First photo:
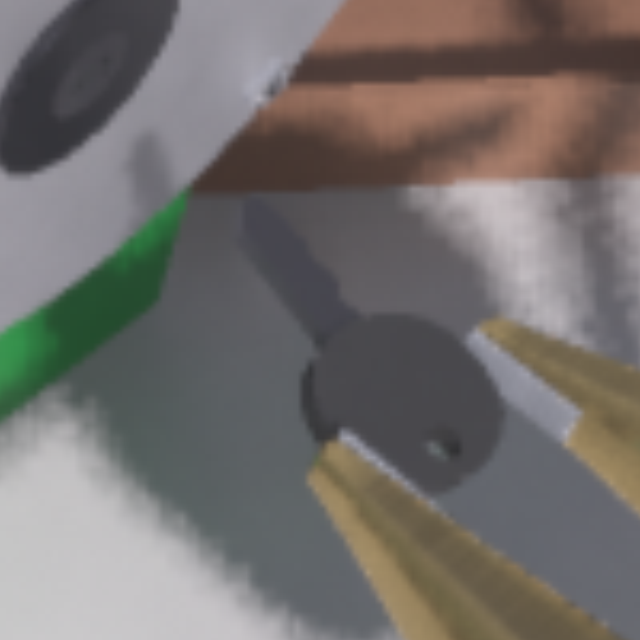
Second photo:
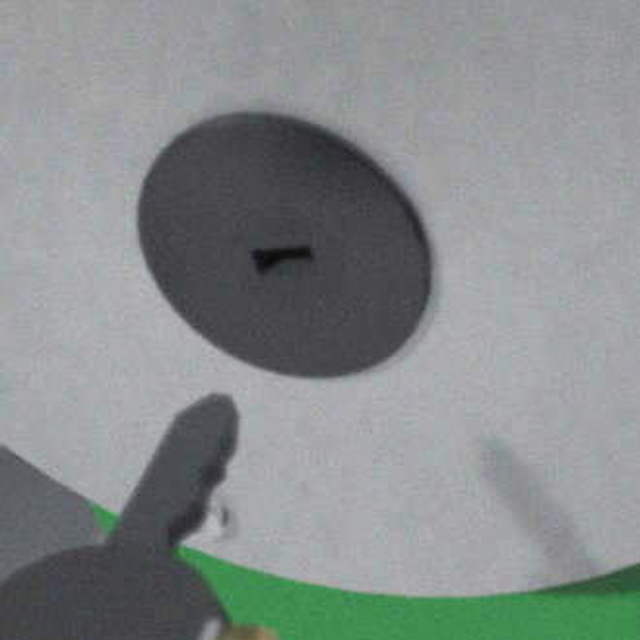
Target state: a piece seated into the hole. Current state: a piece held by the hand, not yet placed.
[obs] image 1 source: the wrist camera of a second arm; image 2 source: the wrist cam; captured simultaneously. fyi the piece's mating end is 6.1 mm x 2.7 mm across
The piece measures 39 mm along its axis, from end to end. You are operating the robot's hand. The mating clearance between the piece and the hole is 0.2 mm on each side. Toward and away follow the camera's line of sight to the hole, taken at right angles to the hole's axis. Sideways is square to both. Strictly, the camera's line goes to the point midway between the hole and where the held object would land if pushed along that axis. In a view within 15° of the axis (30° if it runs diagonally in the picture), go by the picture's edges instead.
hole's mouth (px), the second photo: (284, 261)
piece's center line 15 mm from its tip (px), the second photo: (160, 529)
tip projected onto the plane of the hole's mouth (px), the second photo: (289, 272)
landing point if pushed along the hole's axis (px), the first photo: (89, 81)
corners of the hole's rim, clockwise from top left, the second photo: (249, 249), (310, 245), (319, 272), (259, 276)
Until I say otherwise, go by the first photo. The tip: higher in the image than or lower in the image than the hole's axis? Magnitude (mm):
1 mm lower
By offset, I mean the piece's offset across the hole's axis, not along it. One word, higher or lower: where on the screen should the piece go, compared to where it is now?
higher
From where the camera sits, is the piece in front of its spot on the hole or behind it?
behind
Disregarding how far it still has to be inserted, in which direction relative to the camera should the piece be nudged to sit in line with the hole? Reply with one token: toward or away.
toward
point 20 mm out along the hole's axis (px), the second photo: (232, 368)
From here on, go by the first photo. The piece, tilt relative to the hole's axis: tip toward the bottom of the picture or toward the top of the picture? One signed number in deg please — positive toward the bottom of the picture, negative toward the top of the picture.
-13
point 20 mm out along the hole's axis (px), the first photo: (220, 176)
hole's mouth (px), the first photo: (90, 74)
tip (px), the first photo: (244, 204)
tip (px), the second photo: (226, 404)
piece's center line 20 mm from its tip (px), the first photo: (353, 343)
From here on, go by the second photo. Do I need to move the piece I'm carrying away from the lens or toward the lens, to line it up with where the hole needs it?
I need to move it toward the lens.
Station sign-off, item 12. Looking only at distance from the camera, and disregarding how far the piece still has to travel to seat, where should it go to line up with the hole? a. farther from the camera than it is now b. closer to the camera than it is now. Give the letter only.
b
